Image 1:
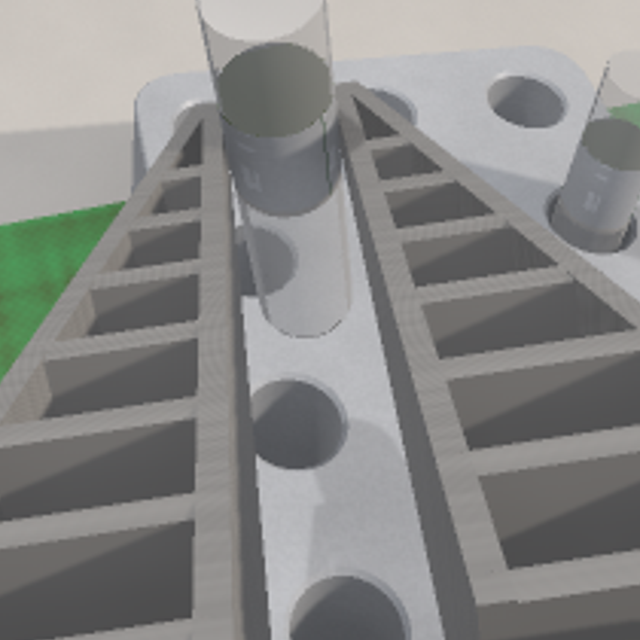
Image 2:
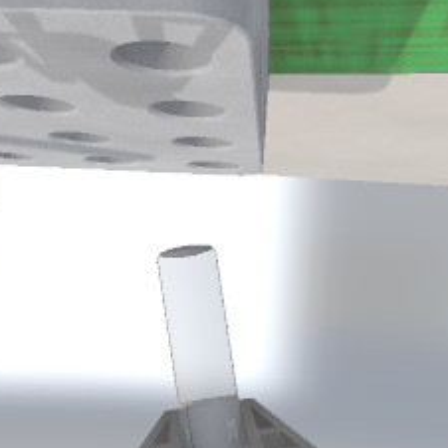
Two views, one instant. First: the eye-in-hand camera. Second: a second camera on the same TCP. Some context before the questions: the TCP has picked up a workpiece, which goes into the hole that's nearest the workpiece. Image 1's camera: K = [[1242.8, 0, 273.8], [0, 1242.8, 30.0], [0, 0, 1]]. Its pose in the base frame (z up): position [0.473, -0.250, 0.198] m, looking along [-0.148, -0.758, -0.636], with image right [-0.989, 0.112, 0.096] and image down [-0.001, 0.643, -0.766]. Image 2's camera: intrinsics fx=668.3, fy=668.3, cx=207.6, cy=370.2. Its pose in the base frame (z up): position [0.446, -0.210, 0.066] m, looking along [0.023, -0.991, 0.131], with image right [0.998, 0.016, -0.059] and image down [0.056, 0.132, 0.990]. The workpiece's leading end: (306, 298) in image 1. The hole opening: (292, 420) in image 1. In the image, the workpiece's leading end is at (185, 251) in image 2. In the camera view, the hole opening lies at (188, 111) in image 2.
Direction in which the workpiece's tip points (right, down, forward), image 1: [0.09, 0.64, 0.76]
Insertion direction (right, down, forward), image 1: [-0.10, 0.77, 0.64]
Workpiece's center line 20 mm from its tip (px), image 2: (199, 342)
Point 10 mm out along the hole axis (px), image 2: (185, 161)
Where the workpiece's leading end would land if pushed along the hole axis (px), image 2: (193, 113)
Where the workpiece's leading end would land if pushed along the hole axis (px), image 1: (285, 415)
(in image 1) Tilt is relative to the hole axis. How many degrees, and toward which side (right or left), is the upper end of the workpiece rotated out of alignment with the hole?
9° to the left
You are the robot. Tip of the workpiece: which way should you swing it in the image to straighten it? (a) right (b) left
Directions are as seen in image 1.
b
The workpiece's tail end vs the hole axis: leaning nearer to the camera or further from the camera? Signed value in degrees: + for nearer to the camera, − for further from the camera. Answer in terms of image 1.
12
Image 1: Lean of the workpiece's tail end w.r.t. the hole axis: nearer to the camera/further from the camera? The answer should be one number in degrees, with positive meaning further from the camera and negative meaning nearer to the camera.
-12
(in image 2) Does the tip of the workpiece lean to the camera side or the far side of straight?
It leans to the far side, by 9°.
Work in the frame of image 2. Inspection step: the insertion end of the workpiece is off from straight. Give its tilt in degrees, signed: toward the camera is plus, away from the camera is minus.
-9°
